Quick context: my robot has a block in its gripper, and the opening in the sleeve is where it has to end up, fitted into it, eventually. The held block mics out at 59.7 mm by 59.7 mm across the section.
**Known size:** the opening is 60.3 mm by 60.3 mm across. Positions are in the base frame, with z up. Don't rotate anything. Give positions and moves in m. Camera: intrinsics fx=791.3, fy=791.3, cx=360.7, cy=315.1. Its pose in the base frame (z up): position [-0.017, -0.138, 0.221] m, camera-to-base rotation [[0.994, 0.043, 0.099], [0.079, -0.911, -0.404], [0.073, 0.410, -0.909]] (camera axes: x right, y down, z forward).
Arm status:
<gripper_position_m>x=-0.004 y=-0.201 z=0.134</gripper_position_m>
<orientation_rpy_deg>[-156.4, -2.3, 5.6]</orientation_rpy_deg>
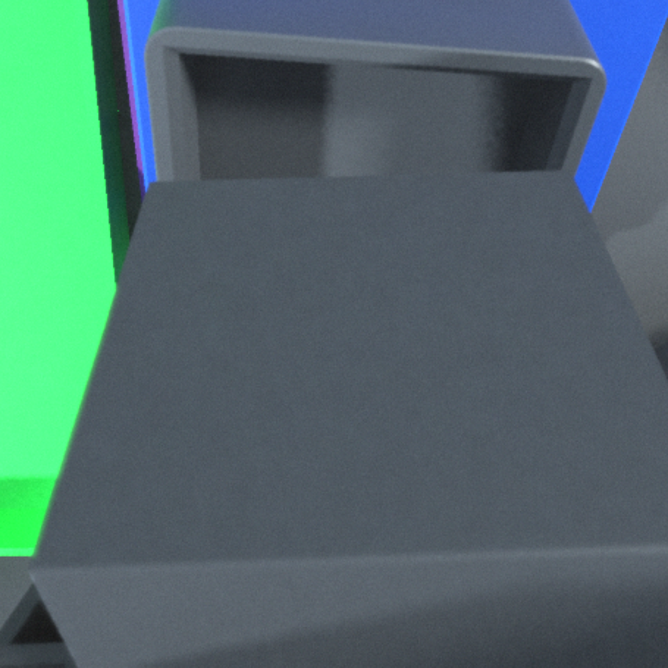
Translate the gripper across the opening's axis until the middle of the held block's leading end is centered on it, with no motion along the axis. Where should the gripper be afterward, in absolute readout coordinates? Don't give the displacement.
x=-0.004 y=-0.195 z=0.136
